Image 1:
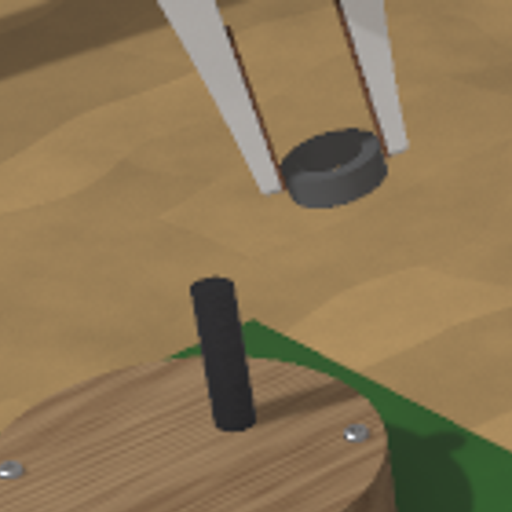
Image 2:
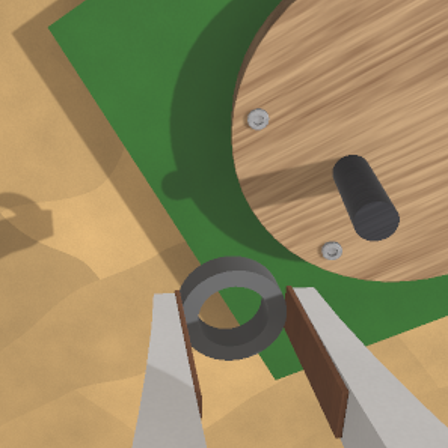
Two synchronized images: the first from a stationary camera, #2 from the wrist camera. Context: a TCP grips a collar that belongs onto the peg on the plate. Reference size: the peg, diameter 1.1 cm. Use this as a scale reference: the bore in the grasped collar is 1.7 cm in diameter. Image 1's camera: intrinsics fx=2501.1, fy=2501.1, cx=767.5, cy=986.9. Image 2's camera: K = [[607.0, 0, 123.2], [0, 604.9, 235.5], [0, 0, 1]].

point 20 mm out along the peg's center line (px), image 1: x=199, y=211
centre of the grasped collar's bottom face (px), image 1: x=339, y=182
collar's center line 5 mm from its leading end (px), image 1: x=333, y=164
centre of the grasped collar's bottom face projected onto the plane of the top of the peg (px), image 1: x=346, y=238
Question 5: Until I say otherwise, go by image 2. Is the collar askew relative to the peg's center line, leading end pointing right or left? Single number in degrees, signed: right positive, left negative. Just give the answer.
-10
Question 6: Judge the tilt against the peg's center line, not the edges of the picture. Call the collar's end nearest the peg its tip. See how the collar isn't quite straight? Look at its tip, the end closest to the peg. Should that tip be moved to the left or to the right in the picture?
Right
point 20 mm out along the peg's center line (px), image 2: x=394, y=258
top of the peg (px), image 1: x=212, y=287
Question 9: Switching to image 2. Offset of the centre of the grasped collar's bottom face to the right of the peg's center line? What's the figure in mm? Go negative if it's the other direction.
-39.2
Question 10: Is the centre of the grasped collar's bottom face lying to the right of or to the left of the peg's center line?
left
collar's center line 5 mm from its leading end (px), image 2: x=231, y=311
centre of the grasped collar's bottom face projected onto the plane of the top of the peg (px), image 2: x=228, y=271
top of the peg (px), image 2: x=376, y=221
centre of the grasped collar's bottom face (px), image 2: x=227, y=300
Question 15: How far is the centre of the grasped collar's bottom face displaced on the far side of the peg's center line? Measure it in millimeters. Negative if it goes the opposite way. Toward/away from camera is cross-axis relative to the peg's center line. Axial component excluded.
6.4
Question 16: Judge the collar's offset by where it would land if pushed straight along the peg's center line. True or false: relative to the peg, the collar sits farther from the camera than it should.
True
